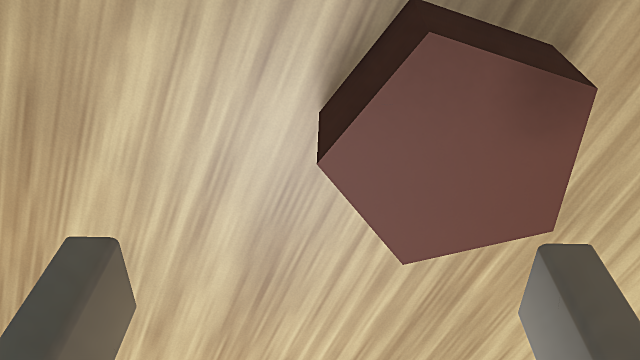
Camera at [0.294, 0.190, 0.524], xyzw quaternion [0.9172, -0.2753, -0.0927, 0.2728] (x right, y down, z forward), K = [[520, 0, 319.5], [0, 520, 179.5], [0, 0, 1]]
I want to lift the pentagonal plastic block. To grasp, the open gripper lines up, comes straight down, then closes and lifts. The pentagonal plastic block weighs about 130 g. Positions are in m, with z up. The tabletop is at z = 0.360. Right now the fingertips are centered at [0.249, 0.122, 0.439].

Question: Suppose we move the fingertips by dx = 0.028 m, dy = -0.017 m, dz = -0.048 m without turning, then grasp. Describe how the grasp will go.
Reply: It's held firmly, and lifts cleanly.

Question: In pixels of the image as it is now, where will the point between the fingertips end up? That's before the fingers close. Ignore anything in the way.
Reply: [439, 158]

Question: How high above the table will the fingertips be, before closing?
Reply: 0.031 m
